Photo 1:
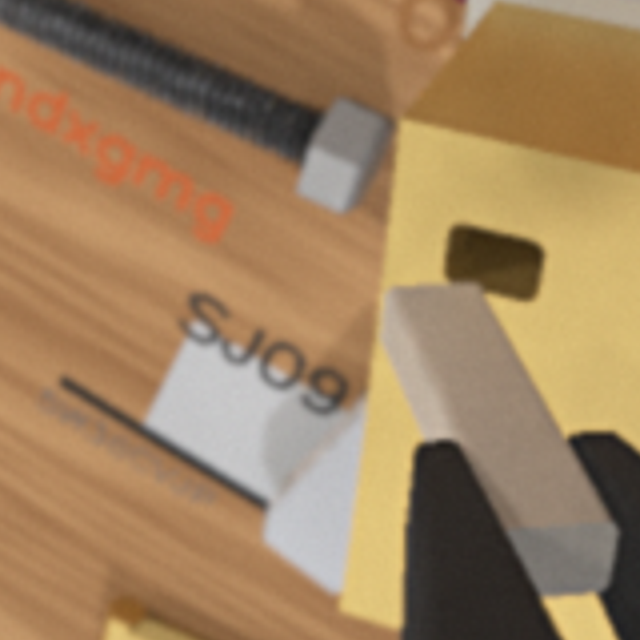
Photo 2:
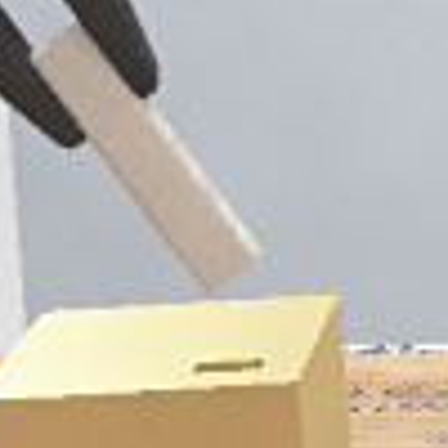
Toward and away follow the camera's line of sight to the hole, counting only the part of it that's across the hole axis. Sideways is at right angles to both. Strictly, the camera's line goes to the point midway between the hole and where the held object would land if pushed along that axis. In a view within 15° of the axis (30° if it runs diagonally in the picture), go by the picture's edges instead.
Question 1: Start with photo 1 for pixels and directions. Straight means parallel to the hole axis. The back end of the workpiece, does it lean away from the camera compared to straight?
No
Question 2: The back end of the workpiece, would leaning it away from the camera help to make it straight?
Yes
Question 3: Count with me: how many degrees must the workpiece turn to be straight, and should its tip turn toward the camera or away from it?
18 degrees, toward the camera.
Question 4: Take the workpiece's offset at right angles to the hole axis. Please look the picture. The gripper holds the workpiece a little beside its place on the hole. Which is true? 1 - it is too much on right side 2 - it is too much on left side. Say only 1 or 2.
2
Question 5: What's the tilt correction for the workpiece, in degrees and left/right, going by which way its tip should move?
26° right
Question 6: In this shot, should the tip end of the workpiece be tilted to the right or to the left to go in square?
It should be tilted to the right.
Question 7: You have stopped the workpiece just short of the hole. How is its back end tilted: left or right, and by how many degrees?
Right, 26°
